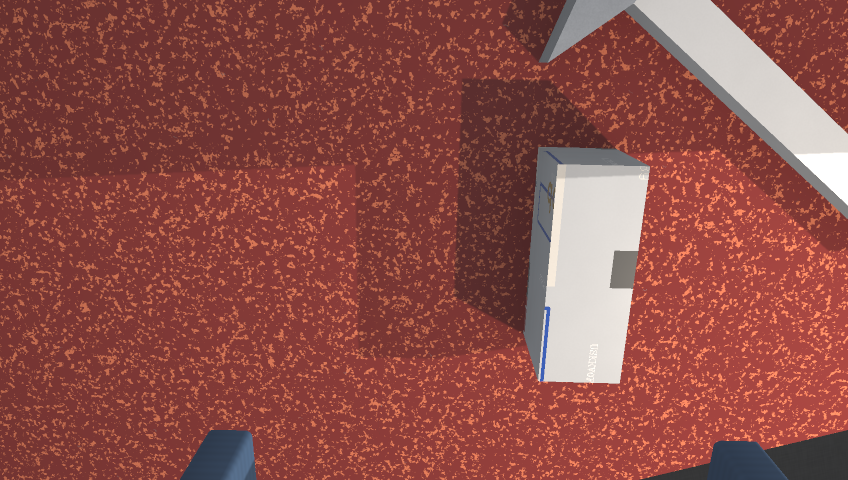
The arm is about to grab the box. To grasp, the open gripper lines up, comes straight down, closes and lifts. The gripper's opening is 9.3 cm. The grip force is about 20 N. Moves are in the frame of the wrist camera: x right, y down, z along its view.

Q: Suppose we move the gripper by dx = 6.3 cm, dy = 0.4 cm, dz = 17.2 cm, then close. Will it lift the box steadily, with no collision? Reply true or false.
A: true

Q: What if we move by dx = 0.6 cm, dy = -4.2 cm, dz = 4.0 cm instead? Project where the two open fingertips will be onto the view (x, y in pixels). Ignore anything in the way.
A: (319, 260) and (656, 265)
